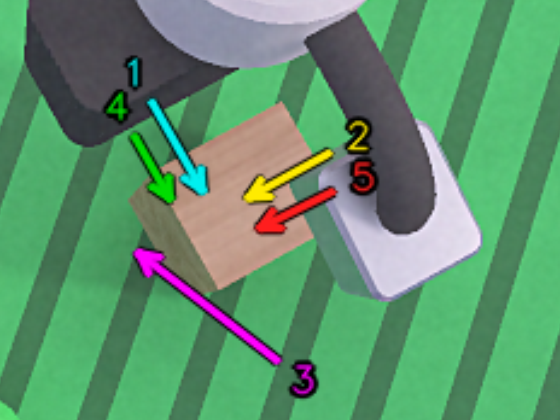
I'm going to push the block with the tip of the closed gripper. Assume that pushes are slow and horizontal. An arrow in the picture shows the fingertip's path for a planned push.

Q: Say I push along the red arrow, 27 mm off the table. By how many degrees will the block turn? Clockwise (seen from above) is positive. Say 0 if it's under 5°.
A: 16

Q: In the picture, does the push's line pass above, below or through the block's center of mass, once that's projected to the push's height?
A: Below it

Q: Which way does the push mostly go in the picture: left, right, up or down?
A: left

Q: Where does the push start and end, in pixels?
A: From [332, 191] to [259, 228]
